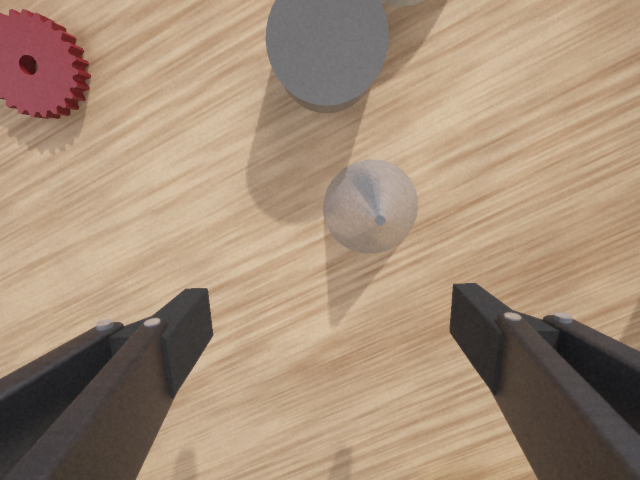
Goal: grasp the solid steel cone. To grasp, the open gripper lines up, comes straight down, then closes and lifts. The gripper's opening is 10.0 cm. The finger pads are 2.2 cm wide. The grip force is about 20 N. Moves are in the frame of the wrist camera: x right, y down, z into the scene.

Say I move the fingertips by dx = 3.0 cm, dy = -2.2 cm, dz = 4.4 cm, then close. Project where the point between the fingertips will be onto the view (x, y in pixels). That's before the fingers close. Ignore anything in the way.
(383, 252)

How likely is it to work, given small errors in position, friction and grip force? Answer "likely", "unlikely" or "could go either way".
unlikely

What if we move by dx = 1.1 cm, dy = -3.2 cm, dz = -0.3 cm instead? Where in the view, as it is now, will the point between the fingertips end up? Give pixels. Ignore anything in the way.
(357, 232)

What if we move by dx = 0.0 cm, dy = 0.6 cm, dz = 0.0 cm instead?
(329, 324)

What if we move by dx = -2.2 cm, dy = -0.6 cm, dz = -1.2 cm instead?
(273, 300)

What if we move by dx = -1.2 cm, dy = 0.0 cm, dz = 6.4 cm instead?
(307, 288)
